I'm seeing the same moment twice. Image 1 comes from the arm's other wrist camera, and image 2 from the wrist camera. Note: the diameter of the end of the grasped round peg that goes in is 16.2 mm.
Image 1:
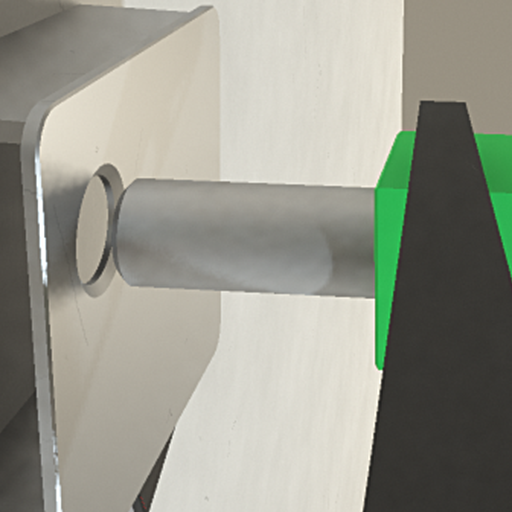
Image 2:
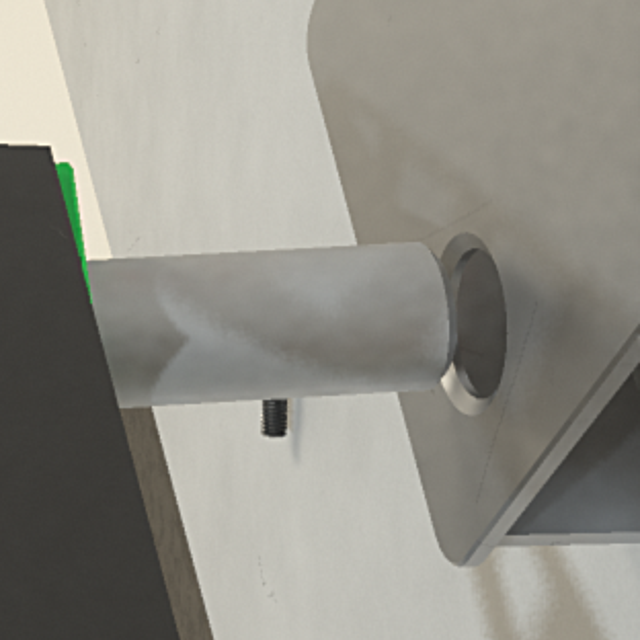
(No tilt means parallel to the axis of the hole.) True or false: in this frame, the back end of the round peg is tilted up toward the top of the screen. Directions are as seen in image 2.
False
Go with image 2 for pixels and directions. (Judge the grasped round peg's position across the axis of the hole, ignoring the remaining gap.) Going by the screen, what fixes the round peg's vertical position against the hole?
Bring it lower
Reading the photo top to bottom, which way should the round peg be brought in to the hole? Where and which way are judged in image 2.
Toward the bottom
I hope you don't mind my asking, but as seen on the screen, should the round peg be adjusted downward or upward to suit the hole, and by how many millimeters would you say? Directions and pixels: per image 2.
Downward, 1.0 mm
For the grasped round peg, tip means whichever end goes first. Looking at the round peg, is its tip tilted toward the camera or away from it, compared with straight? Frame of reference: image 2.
toward
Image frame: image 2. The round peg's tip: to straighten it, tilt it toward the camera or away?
Away, by 2°.
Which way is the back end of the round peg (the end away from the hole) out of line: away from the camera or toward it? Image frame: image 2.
Away from the camera
